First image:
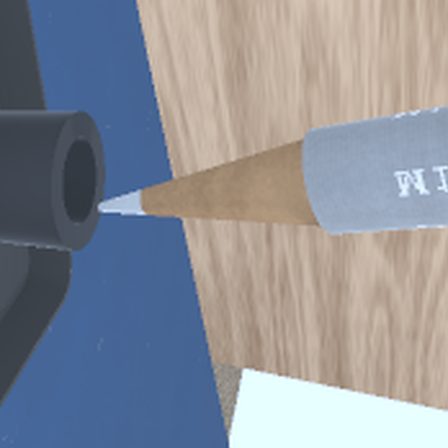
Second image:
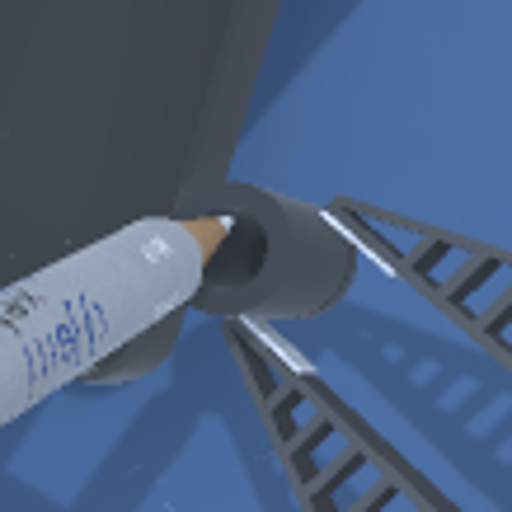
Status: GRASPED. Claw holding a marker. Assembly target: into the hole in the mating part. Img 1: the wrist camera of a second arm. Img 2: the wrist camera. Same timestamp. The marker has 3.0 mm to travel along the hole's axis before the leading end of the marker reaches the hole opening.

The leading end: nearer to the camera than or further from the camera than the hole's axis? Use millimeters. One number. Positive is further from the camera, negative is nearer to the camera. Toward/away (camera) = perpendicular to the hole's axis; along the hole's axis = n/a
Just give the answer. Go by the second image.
0
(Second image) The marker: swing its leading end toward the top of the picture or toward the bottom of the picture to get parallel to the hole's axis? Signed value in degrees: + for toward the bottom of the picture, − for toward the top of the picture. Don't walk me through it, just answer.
15.0
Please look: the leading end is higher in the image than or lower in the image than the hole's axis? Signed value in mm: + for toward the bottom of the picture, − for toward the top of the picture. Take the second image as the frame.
-5
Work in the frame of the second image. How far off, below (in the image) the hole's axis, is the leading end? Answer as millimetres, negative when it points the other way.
-5
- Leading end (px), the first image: [100, 207]
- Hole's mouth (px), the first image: [80, 180]
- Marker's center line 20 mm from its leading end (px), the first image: [212, 194]
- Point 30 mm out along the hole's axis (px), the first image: [270, 191]
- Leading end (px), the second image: [229, 220]
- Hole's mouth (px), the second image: [225, 248]
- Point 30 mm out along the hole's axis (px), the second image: [164, 237]
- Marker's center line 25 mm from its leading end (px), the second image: [180, 249]
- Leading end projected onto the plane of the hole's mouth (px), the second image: [234, 222]
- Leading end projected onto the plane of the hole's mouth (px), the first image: [84, 206]
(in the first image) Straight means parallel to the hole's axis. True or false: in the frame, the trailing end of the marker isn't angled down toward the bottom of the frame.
True
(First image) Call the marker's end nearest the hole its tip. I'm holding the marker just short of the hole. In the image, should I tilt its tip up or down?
Up
